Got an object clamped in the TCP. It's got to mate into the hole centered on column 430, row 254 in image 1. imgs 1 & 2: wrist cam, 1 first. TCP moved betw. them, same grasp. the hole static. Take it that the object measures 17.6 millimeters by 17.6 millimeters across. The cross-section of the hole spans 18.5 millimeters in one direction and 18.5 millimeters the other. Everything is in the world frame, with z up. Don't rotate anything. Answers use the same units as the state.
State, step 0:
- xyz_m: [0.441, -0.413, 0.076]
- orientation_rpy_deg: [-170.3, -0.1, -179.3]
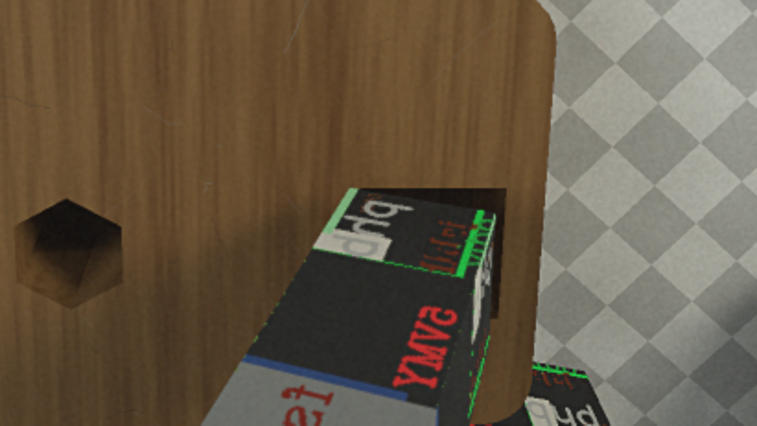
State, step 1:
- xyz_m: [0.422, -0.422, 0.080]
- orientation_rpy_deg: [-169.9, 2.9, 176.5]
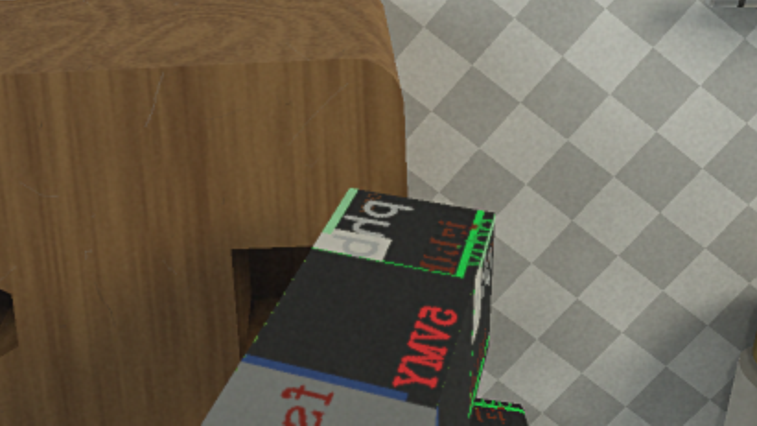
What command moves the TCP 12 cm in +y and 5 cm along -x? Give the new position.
[0.372, -0.302, 0.080]

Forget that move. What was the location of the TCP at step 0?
[0.441, -0.413, 0.076]
